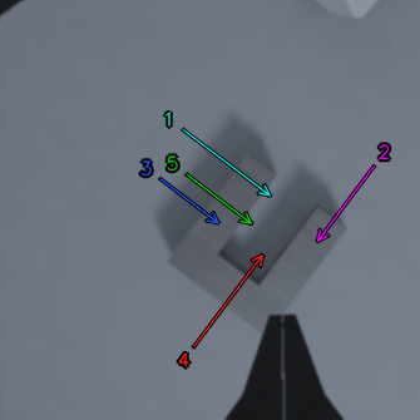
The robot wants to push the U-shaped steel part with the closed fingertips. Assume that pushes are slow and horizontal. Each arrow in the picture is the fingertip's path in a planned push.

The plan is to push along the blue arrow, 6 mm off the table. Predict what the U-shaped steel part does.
It slides along with almost no turn.
